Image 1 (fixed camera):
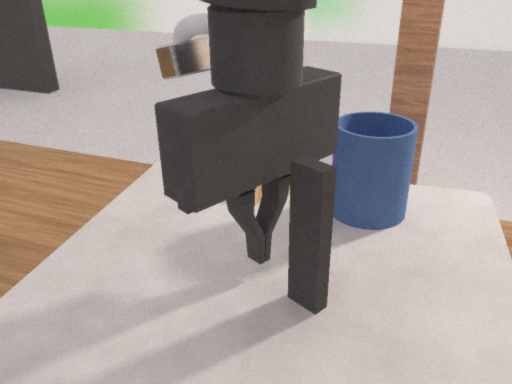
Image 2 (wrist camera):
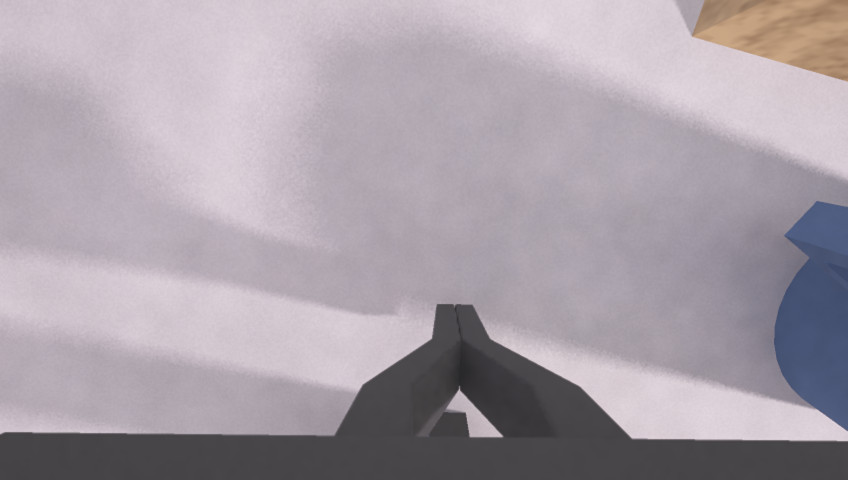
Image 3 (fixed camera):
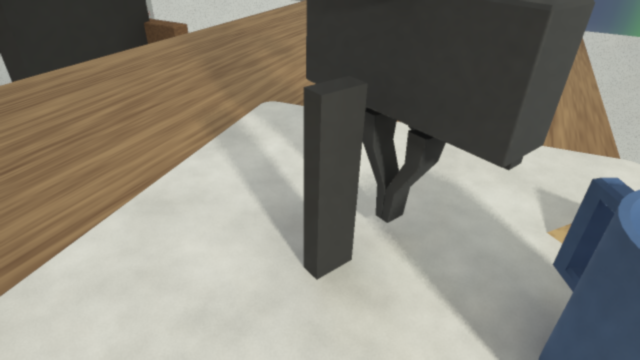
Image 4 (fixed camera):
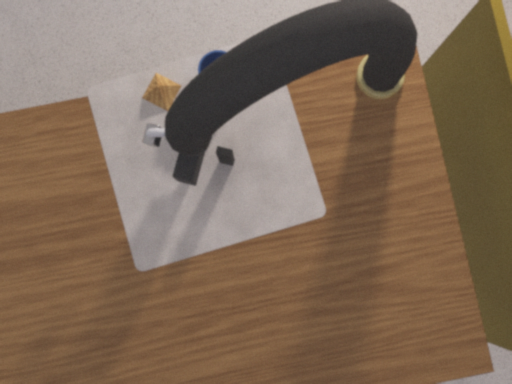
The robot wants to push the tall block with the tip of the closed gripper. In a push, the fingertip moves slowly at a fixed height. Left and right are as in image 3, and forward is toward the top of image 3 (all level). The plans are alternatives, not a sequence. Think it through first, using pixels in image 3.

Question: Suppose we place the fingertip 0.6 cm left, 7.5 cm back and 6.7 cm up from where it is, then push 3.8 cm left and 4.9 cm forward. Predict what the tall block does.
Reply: Center of mass: [331, 186]
Path: [422, 196] to [324, 139]
The push is 8.0 cm up, and the edge of the base is 0.6 cm past the center of mass.
Tipping takes table friction over about 0.1, and most tables have more.
Answer: It starts to tip over.

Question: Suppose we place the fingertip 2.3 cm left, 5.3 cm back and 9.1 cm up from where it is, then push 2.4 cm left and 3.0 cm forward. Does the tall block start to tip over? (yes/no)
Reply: Center of mass: [331, 186]
Path: [378, 117] to [319, 90]
The push is 10.4 cm up, and the edge of the base is 0.6 cm past the center of mass.
Tipping takes table friction over about 0.1, and most tables have more.
Answer: yes
